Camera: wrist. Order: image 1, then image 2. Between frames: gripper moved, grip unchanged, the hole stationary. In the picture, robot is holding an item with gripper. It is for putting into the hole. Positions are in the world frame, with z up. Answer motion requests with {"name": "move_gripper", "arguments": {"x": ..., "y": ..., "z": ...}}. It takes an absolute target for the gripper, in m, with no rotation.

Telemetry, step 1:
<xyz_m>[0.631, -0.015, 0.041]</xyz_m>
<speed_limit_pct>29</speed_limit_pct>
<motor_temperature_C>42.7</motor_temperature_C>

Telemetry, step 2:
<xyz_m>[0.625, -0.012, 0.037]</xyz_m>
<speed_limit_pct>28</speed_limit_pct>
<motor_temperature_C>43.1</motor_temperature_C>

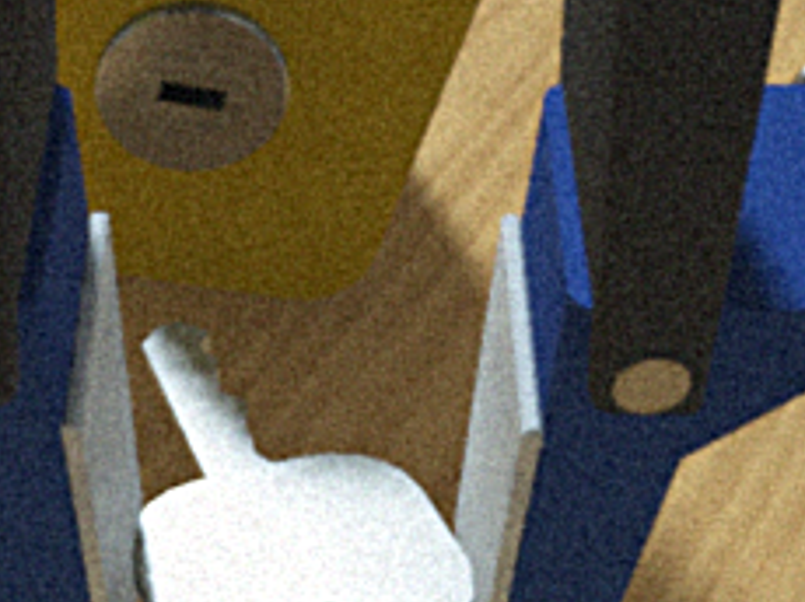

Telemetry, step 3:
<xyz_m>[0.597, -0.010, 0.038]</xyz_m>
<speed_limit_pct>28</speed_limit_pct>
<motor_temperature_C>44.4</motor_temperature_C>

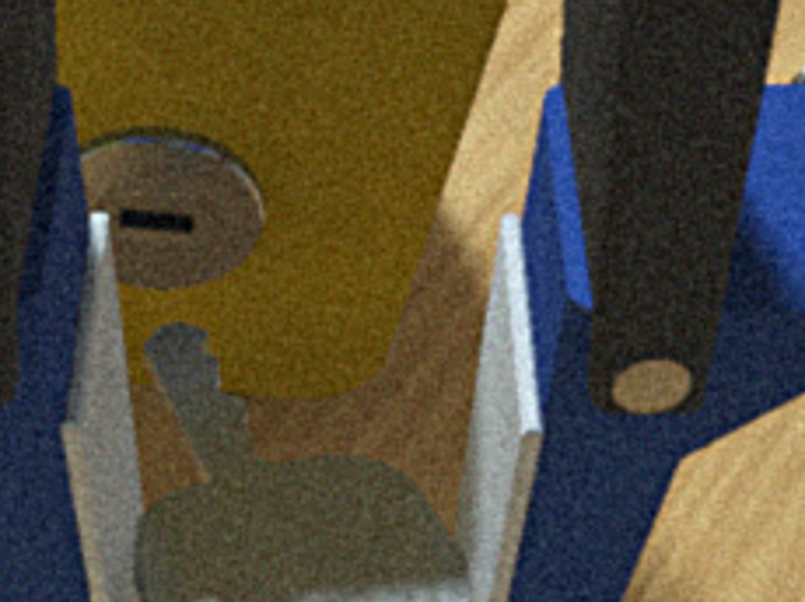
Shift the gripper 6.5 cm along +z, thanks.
{"name": "move_gripper", "arguments": {"x": 0.597, "y": -0.010, "z": 0.103}}
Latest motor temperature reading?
44.4 C
